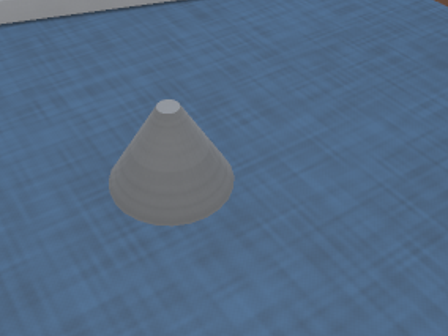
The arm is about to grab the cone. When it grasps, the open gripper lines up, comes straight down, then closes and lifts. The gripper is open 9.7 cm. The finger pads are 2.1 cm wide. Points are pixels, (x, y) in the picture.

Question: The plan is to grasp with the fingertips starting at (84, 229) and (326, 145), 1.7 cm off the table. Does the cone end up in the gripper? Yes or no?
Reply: No
